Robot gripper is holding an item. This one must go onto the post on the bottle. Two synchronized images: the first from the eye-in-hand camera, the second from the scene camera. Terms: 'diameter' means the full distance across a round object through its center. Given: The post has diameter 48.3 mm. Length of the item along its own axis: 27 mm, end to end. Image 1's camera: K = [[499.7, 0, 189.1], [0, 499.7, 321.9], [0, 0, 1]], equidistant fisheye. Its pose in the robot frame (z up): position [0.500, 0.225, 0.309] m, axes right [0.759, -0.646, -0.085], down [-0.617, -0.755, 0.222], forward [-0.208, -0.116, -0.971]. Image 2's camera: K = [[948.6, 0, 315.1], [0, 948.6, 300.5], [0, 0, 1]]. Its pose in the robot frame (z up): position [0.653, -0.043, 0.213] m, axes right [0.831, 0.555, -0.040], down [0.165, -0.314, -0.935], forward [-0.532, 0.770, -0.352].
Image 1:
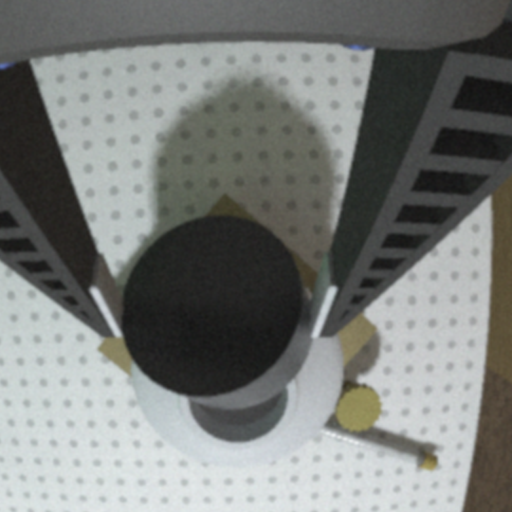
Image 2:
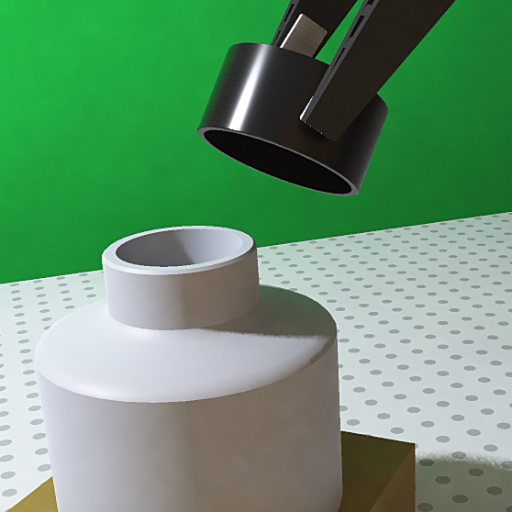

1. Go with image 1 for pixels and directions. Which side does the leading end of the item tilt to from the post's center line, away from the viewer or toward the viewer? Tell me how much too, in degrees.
away, 30.0°

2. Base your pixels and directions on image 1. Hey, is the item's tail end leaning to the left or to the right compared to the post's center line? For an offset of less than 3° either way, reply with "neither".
left

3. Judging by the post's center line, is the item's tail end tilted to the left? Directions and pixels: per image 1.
yes

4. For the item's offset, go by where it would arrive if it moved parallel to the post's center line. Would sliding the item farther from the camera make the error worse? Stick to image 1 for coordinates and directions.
No

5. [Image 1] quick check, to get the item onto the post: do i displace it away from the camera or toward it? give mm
away from the camera, 34 mm

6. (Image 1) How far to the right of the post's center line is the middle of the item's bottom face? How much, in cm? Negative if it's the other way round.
-0.2

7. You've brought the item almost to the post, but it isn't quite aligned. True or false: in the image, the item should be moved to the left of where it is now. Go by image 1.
False
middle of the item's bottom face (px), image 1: (232, 327)
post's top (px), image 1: (238, 397)
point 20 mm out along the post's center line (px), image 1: (238, 418)
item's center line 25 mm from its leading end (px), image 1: (208, 303)
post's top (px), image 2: (179, 246)
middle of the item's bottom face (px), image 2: (277, 163)
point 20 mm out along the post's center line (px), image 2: (173, 184)
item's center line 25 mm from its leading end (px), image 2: (305, 90)
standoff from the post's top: 2.3 cm
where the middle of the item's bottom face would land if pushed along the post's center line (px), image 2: (281, 231)
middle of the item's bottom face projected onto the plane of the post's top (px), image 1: (232, 313)

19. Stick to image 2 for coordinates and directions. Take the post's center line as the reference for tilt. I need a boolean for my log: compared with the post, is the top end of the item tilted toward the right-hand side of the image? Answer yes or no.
yes
